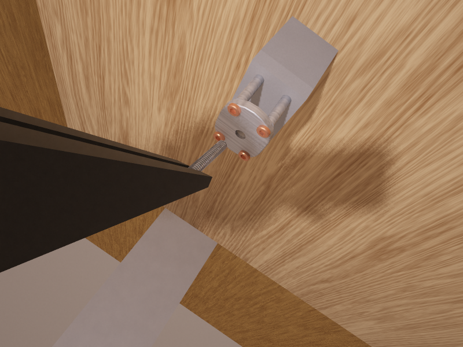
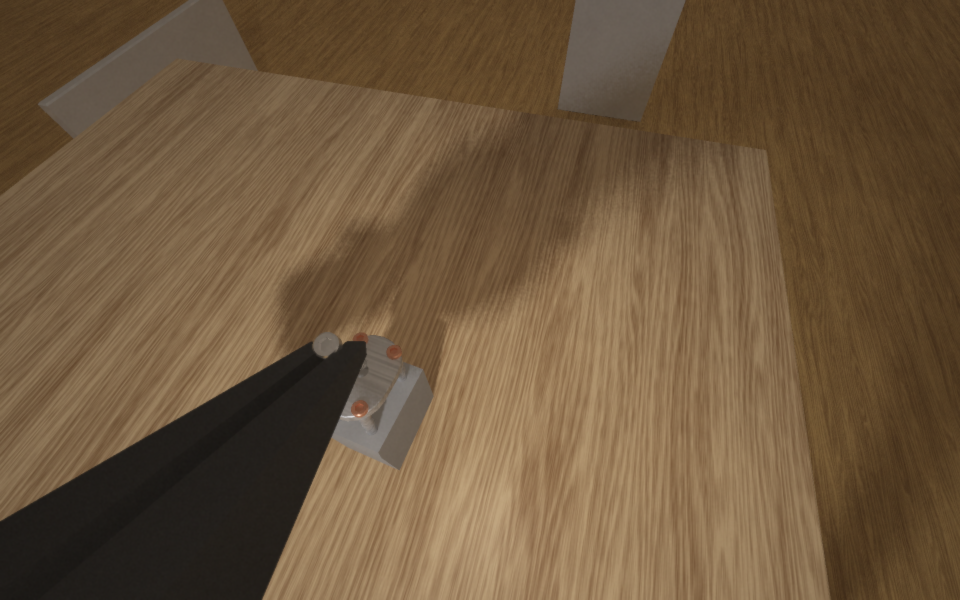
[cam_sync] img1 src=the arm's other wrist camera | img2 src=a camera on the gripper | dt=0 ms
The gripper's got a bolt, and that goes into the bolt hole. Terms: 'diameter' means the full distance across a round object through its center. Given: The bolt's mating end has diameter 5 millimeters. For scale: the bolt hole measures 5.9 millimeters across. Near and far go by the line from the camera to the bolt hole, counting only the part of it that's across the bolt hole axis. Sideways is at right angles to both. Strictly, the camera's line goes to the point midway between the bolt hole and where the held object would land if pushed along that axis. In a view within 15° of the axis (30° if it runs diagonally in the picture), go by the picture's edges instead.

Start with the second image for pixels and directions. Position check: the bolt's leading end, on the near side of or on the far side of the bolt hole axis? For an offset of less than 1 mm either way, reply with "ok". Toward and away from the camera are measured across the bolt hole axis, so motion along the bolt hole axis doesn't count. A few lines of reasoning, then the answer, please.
The second image: tip at x=361, y=363, bolt hole at x=361, y=370
The first image: tip at x=222, y=144, bolt hole at x=240, y=134
Let g be the gap along the axis, d the offset away from the second image's camera, and s the offset to the right in the second image
s ≈ 1.2 mm
In the second image it looks 2.5 mm out along the axis: 0.51 g + 0.86 d - 0.01 s = 2.5
In the first image it looks 8.7 mm out along the axis: 0.83 g + 0.32 d + 0.46 s = 8.7
Solving: g = 11.3 mm, d = -3.8 mm
Final answer: near side

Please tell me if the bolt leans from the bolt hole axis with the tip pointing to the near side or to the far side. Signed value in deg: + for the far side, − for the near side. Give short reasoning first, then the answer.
Tip at x=361, y=363
30 mm back along its center line: x=332, y=348
If it were straight, that would be at x=340, y=318
The difference has a component of 20.6 px to the near side
At about 2.57 px/mm, that's 20.6 / 2.57 = 8.0 mm
Its rear end leans asin(8.0 / 30) = 15° that way, so its tip points to the far side
Final answer: +15

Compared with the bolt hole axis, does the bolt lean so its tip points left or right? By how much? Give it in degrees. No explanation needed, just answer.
11° right
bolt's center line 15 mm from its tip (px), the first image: x=205, y=159
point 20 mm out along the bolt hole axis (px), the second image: x=349, y=345
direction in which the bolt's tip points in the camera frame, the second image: [0.00, 0.31, 0.95]
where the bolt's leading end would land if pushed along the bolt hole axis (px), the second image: x=367, y=376
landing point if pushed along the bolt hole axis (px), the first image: x=235, y=128
